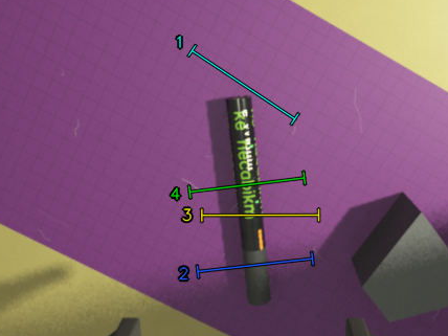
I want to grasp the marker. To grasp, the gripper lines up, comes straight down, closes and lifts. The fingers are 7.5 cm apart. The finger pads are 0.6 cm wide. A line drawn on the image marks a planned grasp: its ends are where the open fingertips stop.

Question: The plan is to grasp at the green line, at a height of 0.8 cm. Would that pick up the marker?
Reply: Yes.
